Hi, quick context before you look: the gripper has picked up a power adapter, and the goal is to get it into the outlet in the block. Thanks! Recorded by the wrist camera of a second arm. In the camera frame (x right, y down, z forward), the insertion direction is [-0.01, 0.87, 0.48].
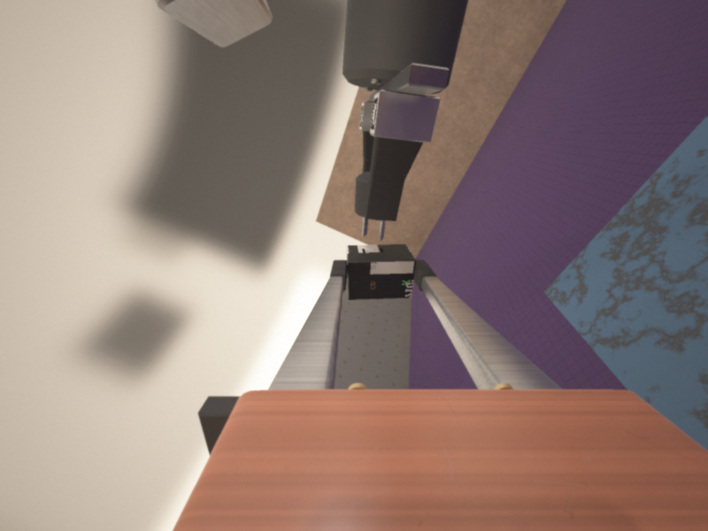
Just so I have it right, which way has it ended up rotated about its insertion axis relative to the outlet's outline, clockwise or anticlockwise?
Clockwise

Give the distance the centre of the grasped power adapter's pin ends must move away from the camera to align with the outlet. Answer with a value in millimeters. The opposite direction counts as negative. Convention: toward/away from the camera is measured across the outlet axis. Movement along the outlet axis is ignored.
-3.0

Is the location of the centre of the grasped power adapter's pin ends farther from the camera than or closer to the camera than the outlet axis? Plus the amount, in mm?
farther, 3.0 mm

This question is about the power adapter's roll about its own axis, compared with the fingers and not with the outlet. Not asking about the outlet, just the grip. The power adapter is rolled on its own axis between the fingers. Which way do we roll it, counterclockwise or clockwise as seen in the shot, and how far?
Counterclockwise, 31°

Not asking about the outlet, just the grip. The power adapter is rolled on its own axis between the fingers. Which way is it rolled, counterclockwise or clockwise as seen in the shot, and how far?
Clockwise, 31°

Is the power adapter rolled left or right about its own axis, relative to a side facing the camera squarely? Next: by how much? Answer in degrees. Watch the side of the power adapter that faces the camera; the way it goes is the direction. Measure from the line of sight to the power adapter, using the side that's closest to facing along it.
left, 22°

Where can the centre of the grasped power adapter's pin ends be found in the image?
[372, 238]

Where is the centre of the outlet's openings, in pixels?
[372, 250]

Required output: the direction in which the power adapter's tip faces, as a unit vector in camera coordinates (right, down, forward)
[-0.05, 0.83, 0.56]

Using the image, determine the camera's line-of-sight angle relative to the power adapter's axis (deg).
63°

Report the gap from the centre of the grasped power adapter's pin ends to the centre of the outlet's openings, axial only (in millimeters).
8.1 mm

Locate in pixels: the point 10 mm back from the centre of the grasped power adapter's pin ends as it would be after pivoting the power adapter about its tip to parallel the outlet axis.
[373, 224]

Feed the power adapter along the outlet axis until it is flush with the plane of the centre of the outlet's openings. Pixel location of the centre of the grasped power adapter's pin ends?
[371, 248]
